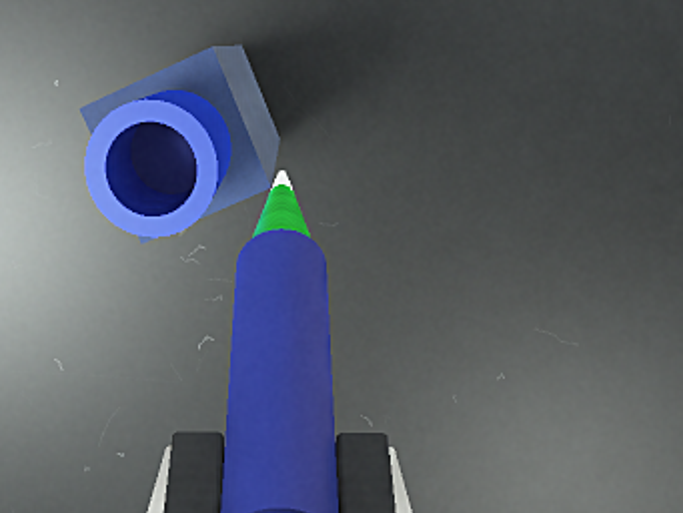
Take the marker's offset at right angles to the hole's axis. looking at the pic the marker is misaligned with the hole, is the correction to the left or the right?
to the left
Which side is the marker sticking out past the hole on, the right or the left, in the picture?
right
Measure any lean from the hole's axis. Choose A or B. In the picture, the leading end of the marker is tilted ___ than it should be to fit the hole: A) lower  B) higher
B
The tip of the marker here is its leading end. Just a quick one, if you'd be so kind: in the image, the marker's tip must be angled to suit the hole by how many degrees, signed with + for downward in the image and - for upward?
+21°
